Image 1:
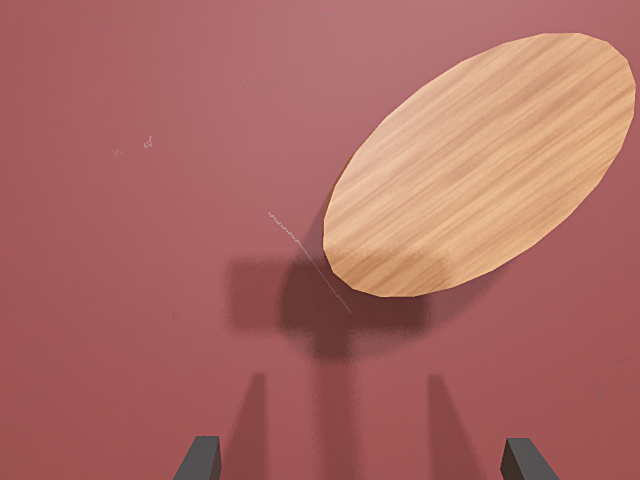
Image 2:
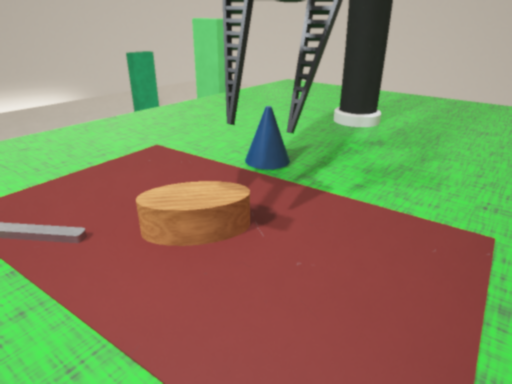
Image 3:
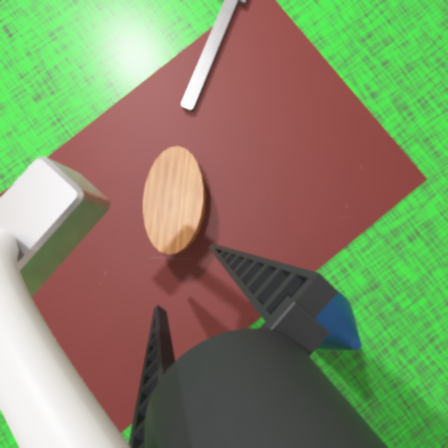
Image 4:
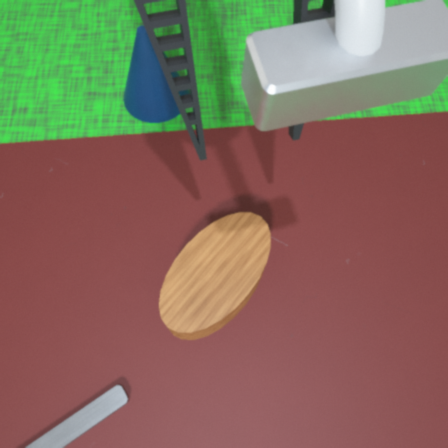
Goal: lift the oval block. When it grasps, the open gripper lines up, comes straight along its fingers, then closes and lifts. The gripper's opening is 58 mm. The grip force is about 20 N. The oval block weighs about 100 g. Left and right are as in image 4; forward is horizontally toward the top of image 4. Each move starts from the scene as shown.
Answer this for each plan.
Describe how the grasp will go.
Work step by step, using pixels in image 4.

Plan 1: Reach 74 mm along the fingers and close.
Open fingertips: (216, 231) and (286, 214)
Their height above the table: 19 mm
Way in: a finger hits the oval block at (215, 223).
Answer: A finger hits the oval block on the way in.

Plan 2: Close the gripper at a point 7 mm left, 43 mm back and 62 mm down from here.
Open fingertips: (197, 250) and (271, 232)
Their height above the table: 26 mm
Way in: a finger hits the oval block at (195, 236).
Answer: A finger hits the oval block on the way in.
